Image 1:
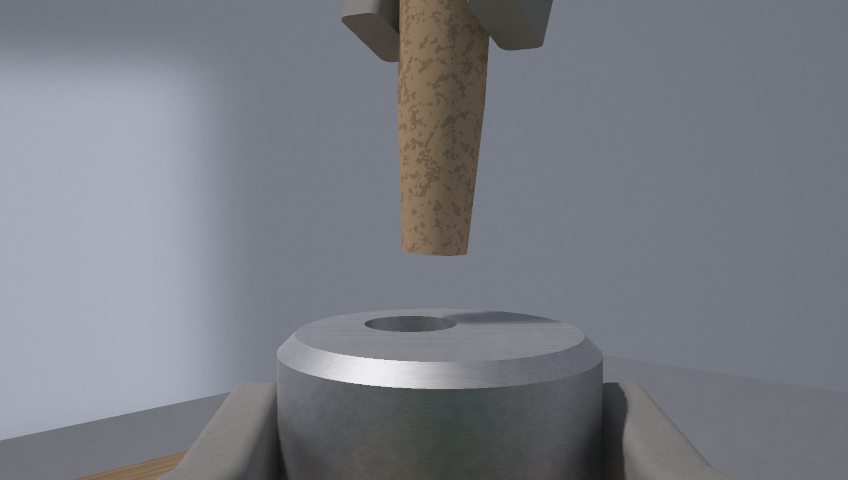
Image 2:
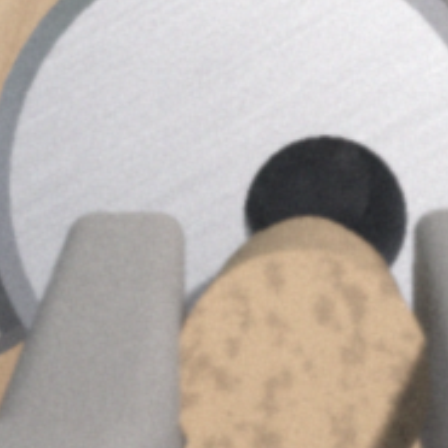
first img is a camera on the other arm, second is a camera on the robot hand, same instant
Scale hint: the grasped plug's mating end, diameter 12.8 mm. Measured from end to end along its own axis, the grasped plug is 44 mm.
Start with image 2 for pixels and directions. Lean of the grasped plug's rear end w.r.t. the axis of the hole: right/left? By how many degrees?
left, 3 degrees

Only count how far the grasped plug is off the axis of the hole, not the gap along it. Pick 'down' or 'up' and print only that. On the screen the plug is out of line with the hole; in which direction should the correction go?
up
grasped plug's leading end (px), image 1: (434, 252)
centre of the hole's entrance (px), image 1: (410, 323)
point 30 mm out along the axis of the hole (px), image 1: (410, 117)
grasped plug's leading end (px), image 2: (308, 280)
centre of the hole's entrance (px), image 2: (325, 217)
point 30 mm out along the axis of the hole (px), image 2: (346, 254)
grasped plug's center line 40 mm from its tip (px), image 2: (302, 367)
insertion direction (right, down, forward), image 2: [0.01, 0.10, 1.00]
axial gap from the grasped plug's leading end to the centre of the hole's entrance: 1.03 cm
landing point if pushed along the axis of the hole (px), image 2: (303, 265)
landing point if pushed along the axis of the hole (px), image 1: (434, 320)

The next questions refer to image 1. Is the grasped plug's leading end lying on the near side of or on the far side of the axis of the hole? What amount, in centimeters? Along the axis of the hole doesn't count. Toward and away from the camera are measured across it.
far side, 0.25 cm
